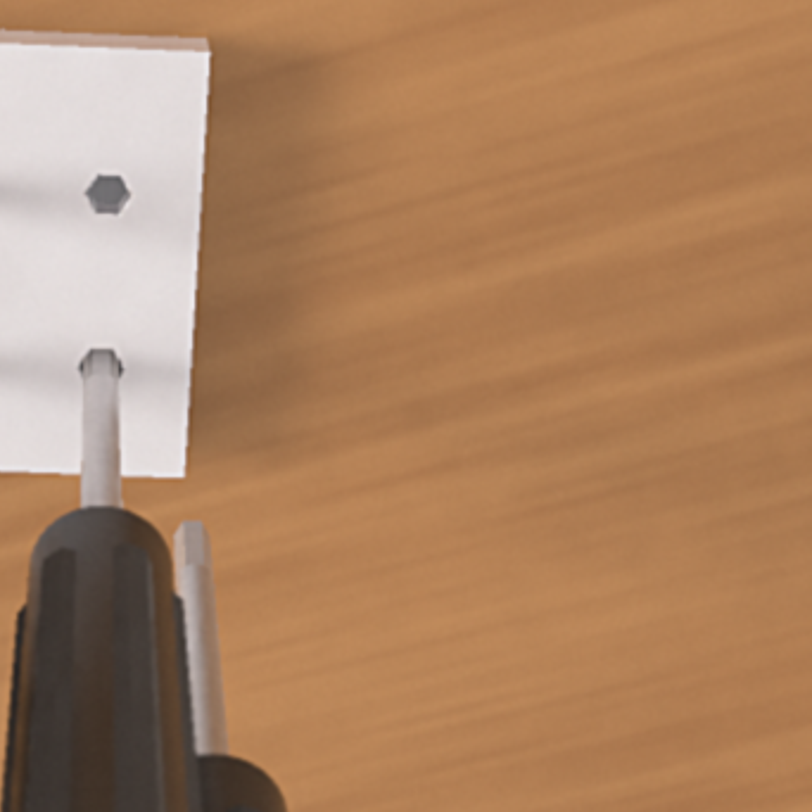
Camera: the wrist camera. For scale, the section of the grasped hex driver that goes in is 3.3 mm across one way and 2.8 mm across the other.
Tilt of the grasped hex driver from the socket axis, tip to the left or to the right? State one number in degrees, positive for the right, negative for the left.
0.7
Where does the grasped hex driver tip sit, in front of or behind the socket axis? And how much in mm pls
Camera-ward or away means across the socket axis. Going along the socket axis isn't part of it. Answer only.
behind, 29 mm
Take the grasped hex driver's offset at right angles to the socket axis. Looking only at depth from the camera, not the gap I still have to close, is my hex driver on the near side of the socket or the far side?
It's on the far side.
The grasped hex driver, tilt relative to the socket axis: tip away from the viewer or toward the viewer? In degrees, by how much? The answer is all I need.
away, 0.1°
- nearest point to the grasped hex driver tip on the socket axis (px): [109, 226]
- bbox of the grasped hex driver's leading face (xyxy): [174, 520, 208, 549]
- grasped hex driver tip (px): [191, 534]
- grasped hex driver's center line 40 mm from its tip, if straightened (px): [213, 752]
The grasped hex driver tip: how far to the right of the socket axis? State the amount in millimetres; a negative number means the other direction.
5
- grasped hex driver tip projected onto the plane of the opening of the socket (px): [187, 490]
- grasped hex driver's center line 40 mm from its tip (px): [206, 752]
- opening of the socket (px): [108, 195]
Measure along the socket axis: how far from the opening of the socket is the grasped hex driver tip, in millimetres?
Can't tell exactly when looking along the axis: about 0 to 17 mm. A look from the side would settle it.
